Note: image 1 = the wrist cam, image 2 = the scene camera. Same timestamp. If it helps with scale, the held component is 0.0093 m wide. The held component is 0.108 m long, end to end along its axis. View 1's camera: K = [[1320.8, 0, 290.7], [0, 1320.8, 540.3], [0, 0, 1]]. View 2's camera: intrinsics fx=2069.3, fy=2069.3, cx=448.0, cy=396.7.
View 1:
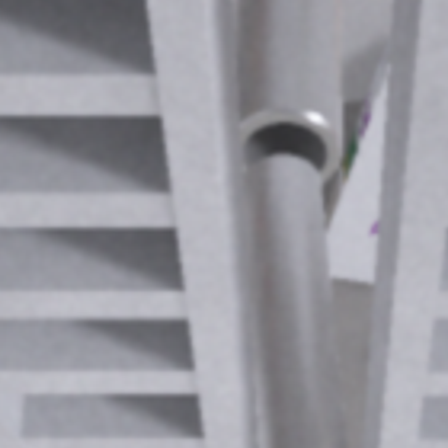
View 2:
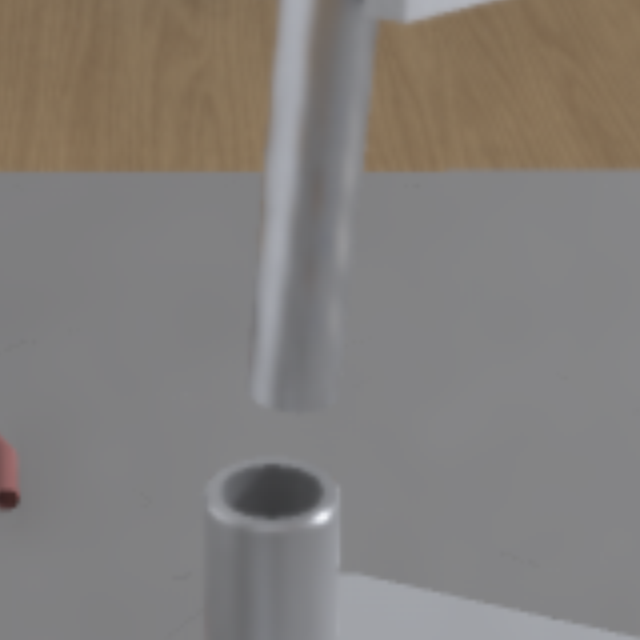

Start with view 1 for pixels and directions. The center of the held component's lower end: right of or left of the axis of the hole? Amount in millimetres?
Left, 0.5 mm
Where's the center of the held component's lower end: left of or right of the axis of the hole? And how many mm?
Left, 0.5 mm
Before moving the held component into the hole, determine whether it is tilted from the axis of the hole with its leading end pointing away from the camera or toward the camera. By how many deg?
Away, 0.2 degrees
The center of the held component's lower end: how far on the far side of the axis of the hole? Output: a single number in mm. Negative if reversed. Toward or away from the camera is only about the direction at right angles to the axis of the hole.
-4.6
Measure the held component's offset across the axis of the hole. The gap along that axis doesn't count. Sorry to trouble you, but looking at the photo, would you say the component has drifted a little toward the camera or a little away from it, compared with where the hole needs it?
toward
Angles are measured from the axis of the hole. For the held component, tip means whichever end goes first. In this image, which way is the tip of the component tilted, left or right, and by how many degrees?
Left, 4.3 degrees
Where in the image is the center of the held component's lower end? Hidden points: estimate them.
(280, 185)
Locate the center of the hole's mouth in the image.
(284, 154)
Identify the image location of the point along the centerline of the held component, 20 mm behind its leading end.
(291, 324)
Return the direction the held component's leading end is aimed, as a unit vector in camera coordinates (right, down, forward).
[-0.06, -0.87, 0.49]
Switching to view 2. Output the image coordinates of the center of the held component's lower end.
(292, 388)
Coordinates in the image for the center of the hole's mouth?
(271, 491)
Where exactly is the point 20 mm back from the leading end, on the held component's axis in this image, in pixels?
(309, 208)
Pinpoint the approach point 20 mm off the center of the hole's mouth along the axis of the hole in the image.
(273, 313)
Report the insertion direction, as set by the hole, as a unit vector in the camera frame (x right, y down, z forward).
[-0.05, 0.87, 0.48]
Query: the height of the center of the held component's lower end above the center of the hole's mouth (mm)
9.5 mm
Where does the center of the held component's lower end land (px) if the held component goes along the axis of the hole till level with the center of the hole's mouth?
(291, 469)
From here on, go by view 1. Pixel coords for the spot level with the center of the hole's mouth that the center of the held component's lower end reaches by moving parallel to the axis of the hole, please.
(281, 125)
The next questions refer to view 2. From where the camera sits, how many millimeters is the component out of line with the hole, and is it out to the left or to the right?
2.0 mm, to the right
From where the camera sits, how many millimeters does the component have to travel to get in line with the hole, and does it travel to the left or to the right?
2.0 mm, to the left
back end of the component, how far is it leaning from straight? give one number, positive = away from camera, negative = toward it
-2.0°
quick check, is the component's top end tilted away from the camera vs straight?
no
